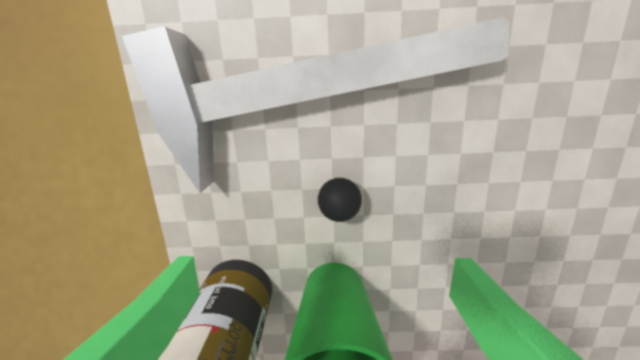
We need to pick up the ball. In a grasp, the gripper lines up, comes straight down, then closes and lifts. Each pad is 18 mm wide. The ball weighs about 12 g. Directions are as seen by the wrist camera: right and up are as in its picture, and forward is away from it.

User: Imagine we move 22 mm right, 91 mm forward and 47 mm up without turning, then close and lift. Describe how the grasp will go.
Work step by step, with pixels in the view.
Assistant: Open fingertips: (283, 165) and (423, 166)
Their height above the table: 21 mm
Way in: clear.
Between the pads: nothing. They close 3 mm to the side of it.
Answer: The fingers miss it, and close on air.

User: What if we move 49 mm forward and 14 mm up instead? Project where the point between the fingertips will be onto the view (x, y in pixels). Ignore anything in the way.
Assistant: (322, 221)

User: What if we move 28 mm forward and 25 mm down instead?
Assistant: (322, 307)

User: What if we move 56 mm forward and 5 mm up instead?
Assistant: (322, 235)

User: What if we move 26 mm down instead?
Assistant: (323, 343)

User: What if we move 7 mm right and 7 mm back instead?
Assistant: (343, 283)

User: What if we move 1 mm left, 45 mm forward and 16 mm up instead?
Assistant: (320, 218)

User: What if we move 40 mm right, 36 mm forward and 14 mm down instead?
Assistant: (400, 279)

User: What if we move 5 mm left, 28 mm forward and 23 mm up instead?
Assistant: (311, 209)
